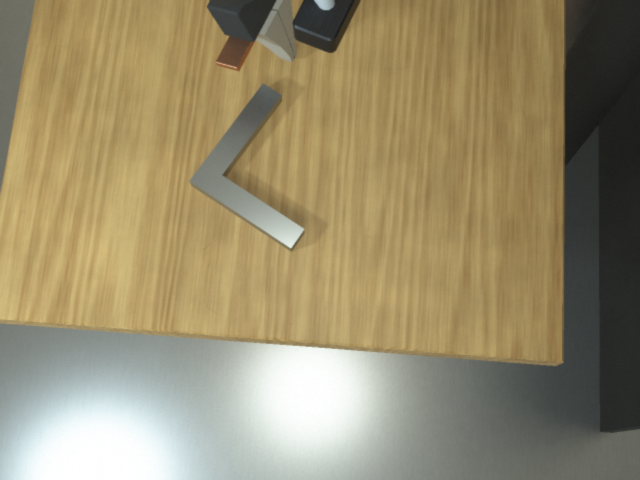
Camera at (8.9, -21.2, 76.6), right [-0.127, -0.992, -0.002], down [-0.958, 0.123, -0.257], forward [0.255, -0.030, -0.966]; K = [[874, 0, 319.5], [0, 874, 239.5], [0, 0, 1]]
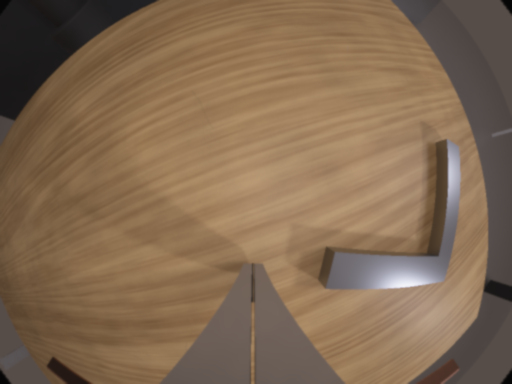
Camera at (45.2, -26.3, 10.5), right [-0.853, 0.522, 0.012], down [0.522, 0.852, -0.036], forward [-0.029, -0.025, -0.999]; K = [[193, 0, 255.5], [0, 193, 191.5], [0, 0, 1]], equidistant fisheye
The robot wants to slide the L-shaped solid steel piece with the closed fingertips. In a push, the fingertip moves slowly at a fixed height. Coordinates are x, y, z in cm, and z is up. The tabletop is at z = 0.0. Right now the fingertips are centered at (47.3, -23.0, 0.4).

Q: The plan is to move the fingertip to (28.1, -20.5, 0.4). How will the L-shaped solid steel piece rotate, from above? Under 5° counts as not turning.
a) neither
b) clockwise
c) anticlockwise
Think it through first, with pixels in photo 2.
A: The push goes from (253, 271) to (453, 151).
In photo 2, it goes mostly right.
The center of mass is at (425, 235).
The push's line passes above the center of mass.
Pushing right, above the center of mass, turns it clockwise.
Answer: b

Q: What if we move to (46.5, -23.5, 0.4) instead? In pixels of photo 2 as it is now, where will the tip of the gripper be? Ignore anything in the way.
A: (261, 255)

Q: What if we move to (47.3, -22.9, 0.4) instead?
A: (253, 272)
